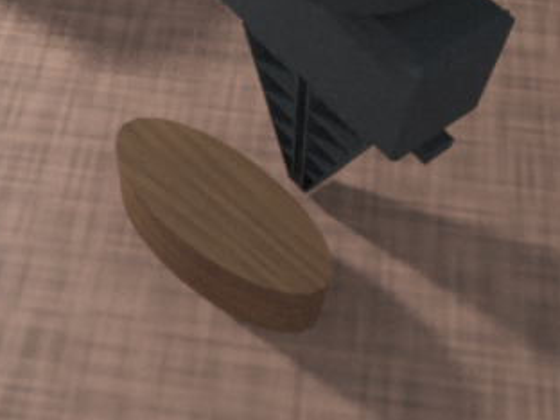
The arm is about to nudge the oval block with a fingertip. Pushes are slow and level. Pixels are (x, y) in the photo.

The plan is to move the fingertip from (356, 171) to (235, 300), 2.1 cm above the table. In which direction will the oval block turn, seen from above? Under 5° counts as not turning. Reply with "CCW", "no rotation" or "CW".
CW
